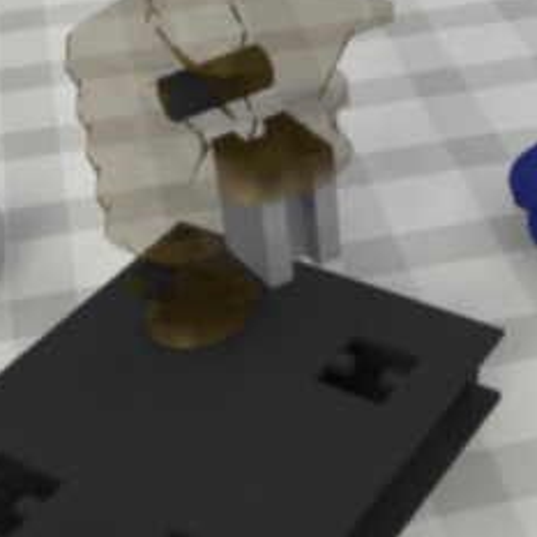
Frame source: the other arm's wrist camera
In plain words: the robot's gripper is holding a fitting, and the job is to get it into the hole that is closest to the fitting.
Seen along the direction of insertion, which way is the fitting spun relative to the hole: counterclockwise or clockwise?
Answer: It's spun clockwise.
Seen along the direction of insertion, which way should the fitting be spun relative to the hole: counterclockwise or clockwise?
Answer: It should be spun counterclockwise.
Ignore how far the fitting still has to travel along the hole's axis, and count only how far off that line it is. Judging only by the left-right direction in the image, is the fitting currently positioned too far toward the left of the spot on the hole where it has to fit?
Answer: Yes
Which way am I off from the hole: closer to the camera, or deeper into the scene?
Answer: Closer to the camera.
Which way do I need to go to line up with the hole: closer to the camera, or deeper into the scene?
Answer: Deeper into the scene.
